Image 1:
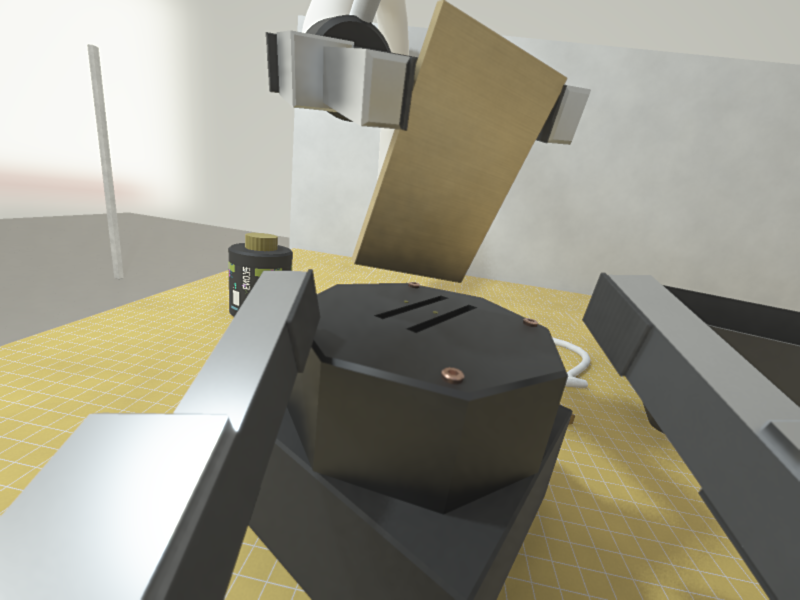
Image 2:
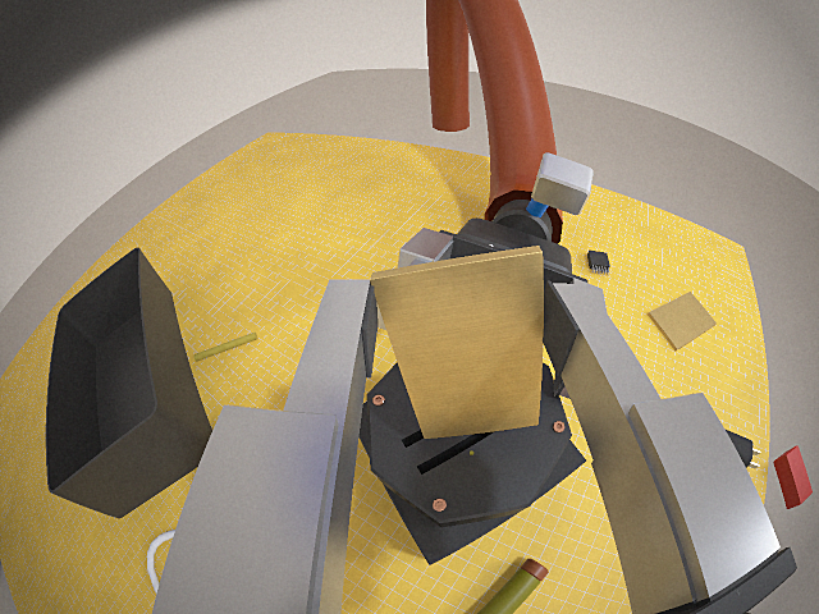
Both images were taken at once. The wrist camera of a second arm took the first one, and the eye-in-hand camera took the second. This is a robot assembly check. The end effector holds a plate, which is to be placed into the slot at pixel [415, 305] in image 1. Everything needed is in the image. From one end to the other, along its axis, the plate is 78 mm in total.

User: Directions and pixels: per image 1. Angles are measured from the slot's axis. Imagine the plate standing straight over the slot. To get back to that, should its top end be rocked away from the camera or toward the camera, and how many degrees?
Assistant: Away from the camera, 11 degrees.
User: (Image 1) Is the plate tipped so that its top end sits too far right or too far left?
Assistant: right
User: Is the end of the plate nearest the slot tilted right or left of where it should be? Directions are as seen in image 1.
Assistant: left
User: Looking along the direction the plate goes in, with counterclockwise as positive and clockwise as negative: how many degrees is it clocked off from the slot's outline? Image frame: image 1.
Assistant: -29°
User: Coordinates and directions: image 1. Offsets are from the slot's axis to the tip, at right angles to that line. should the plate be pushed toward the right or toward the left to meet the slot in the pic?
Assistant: toward the right
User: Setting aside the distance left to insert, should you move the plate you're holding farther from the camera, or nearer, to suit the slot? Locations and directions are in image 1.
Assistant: Farther
